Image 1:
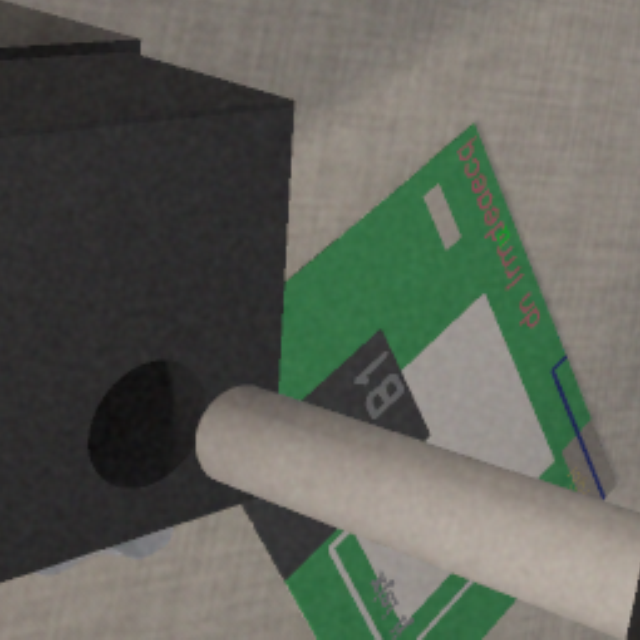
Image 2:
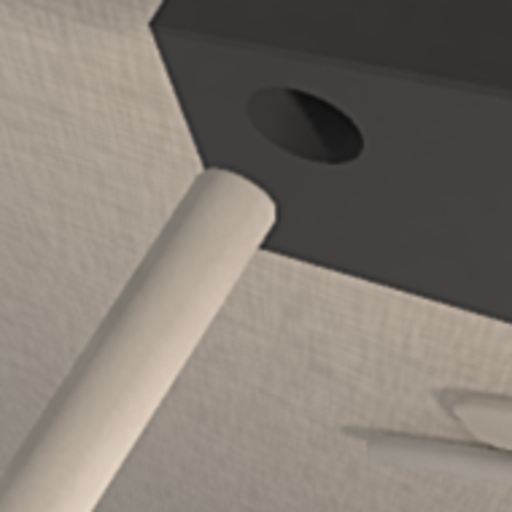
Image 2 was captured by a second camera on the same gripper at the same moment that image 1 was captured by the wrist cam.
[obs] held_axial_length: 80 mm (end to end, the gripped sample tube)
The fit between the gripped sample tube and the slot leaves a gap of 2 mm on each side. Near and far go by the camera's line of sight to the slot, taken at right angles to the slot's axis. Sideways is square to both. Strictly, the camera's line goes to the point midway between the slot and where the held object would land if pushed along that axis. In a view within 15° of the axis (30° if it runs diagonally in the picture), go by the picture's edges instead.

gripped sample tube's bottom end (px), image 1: [231, 430]
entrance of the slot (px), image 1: [149, 424]
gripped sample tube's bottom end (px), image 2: [239, 192]
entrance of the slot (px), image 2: [303, 126]
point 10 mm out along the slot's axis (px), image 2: [266, 193]
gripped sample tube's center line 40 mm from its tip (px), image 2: [53, 481]
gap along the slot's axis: 9.9 mm
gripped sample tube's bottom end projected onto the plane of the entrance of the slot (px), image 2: [275, 127]
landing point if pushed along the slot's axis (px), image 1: [180, 402]

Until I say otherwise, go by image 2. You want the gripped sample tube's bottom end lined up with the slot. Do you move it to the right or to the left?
right

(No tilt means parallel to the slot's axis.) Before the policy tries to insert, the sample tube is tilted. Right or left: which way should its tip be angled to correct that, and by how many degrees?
Left, 3 degrees

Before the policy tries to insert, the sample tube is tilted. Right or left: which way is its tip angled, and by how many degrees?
Right, 3 degrees

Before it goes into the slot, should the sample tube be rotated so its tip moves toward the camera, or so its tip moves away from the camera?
It should be rotated so its tip moves away from the camera.

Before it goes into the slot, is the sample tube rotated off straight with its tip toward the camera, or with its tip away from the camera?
It's rotated with its tip toward the camera.

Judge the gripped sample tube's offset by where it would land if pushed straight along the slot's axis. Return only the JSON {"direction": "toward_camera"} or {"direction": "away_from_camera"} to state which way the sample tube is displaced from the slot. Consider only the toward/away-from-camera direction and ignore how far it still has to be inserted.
{"direction": "away_from_camera"}

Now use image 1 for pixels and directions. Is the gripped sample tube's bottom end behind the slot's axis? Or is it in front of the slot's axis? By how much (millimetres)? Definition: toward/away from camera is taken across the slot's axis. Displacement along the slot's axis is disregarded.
behind, 2.0 mm
